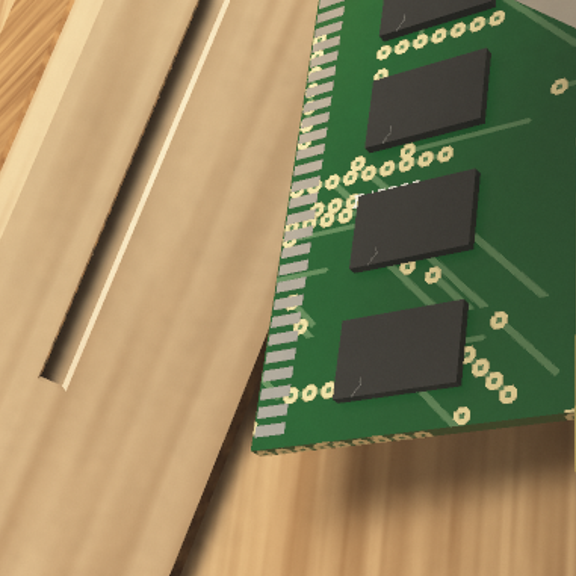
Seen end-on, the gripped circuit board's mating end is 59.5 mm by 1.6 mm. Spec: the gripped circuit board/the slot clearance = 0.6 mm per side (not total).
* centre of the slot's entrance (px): [157, 133]
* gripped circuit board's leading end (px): [293, 194]
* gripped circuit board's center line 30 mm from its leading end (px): [549, 131]
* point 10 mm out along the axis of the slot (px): [206, 131]
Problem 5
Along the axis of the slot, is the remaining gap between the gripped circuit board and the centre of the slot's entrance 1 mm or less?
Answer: no
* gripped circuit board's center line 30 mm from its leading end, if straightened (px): [492, 199]
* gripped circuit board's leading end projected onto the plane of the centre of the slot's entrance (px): [205, 191]
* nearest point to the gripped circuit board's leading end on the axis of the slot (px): [244, 130]
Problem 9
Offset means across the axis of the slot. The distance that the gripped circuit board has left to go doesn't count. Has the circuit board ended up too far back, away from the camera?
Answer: Yes
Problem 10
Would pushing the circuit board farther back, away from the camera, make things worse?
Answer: Yes
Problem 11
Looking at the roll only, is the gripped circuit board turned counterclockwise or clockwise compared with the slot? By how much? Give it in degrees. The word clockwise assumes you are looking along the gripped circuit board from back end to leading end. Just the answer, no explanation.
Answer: clockwise, 1°
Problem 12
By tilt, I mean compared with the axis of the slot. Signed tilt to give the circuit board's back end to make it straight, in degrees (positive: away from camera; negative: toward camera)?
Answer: -20°
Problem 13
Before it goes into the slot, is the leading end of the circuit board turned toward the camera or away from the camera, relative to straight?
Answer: toward
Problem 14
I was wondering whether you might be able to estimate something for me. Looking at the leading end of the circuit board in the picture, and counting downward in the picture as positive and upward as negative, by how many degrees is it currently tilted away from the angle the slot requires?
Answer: +12°
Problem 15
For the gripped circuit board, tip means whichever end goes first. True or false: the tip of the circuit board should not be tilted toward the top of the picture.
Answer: False
